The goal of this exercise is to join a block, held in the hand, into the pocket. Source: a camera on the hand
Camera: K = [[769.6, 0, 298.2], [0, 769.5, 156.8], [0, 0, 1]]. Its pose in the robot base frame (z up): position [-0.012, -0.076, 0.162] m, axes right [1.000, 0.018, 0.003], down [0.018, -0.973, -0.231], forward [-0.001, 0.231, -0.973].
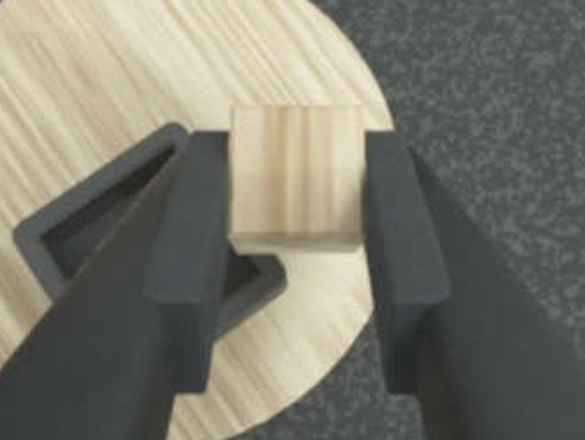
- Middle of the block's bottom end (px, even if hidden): (296, 197)

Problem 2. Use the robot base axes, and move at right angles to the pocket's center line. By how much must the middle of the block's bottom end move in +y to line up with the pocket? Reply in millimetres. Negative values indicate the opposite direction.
-9.0
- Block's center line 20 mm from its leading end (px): (296, 169)
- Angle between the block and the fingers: 37 deg
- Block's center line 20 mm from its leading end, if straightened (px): (296, 169)
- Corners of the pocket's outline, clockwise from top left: (36, 236), (170, 144), (261, 272), (124, 371)
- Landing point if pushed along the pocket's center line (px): (296, 199)

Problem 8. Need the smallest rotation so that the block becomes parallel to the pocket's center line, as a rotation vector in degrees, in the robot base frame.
[0, 0, 0]

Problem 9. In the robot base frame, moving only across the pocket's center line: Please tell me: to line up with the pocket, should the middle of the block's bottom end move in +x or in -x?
-x

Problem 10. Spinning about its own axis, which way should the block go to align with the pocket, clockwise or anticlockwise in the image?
It should go anticlockwise.

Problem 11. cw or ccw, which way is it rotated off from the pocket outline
cw

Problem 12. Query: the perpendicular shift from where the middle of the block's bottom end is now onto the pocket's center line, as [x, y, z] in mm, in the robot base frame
[-23.0, -9.0, 0.0]

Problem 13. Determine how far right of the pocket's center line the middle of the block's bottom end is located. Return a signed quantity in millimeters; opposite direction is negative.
23.1

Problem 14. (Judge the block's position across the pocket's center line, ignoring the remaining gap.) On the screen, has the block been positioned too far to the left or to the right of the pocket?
It has been positioned too far to the right.

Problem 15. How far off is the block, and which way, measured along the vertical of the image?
8.6 mm toward the top

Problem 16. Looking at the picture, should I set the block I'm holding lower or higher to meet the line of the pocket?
lower

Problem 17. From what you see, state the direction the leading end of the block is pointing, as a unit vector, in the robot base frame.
[0.00, 0.00, -1.00]

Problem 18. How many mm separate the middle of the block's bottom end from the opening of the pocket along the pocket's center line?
Can't tell exactly from nearly end-on: roughly 0 to 6 mm. A side view would help.
